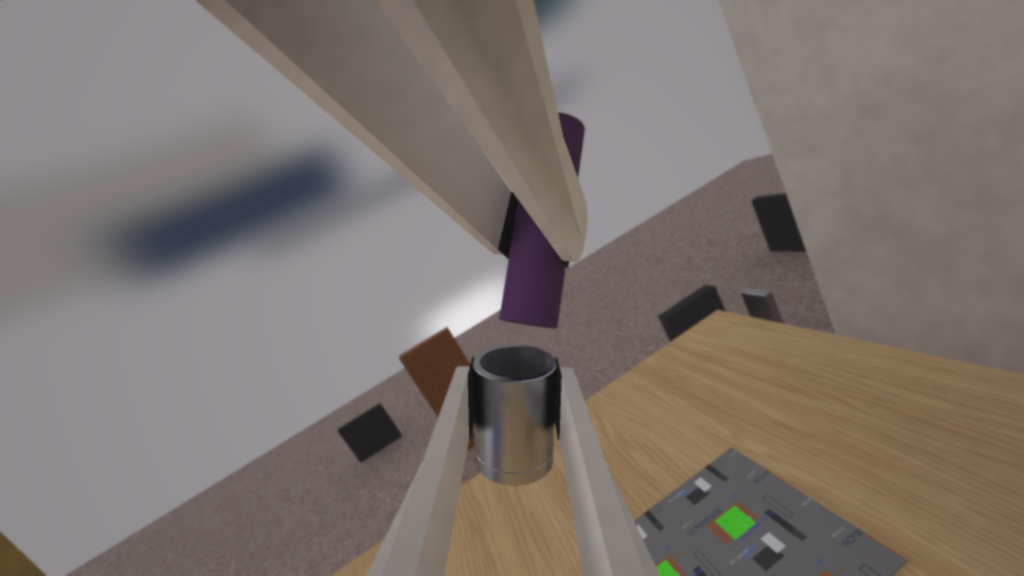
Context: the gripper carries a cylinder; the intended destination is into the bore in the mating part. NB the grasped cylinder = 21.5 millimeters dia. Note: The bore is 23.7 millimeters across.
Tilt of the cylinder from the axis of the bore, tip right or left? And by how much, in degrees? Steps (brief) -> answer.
Tip at [528, 323]
30 mm back along its center line: [539, 244]
If it were straight, that would be at [529, 241]
The difference has a component of 11.8 px right
At about 2.79 px/mm, that's 11.8 / 2.79 = 4.2 mm
Its tail end leans asin(4.2 / 30) = 8° that way, so its tip points left
Answer: left, 8°
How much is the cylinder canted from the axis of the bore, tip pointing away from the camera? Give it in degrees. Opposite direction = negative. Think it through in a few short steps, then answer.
If it were straight, the cylinder would be seen about 70° from end-on
It's seen about 93° from end-on
Its tail end leans 93 - 70 = 23° away from the camera, so its tip points toward the camera
Answer: -23
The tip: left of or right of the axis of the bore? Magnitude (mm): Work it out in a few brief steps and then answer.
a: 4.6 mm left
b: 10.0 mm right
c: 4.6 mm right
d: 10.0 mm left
Tip at [528, 323], bore at [514, 361]
Gap along the axis ≈ 8.5 mm
Pushed straight in, it lands at [527, 345]
Its miss has a component of 12.9 px right
Scale that way ≈ 2.83 px/mm
Offset = 12.9 / 2.83 = 4.6 mm
Answer: c
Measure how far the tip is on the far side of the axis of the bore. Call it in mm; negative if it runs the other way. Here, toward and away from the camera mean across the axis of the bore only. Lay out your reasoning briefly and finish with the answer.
Tip at [528, 323], bore at [514, 361]
Gap along the axis ≈ 8.5 mm
Pushed straight in, it lands at [527, 345]
Its miss has a component of 15.7 px away from the camera
Scale that way ≈ 1.19 px/mm
Offset = 15.7 / 1.19 = 13.2 mm
Answer: 13.2
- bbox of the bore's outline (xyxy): [479, 347, 549, 377]
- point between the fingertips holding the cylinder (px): [544, 237]
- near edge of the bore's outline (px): [513, 377]
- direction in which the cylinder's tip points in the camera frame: [-0.15, 0.98, -0.13]
